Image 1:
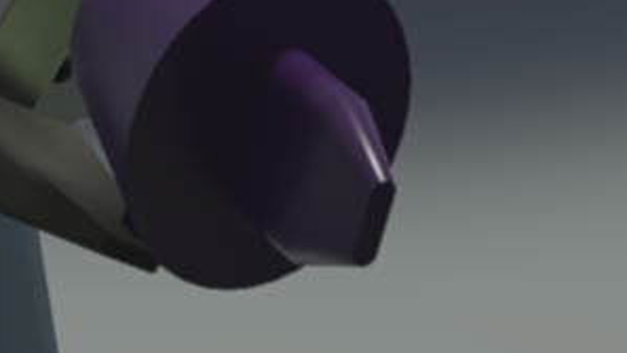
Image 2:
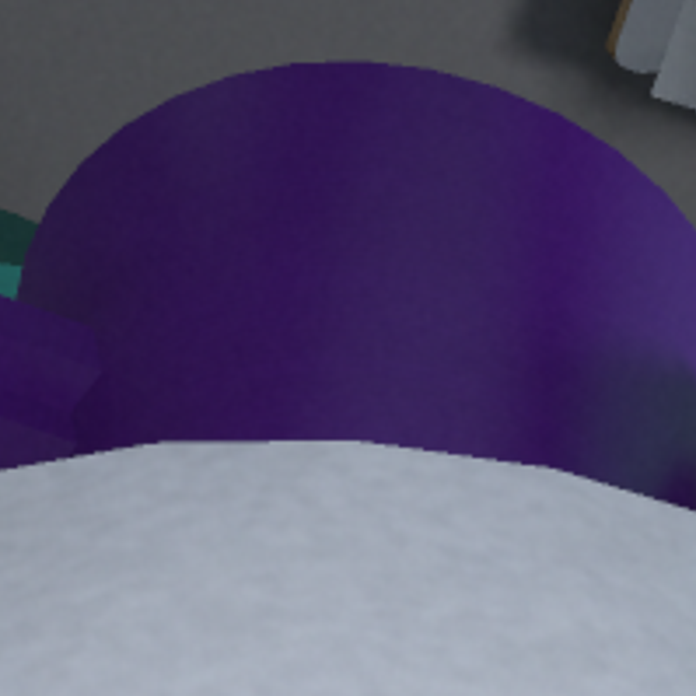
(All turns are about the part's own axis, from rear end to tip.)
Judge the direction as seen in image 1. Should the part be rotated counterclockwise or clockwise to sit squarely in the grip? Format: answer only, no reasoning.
Clockwise

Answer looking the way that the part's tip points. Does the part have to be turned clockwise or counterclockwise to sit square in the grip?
Counterclockwise

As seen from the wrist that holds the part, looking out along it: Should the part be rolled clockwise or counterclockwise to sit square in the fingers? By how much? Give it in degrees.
Counterclockwise, 18°

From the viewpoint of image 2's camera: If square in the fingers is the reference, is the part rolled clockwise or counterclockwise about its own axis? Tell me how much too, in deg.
Clockwise, 18°

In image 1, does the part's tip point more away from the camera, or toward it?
Toward
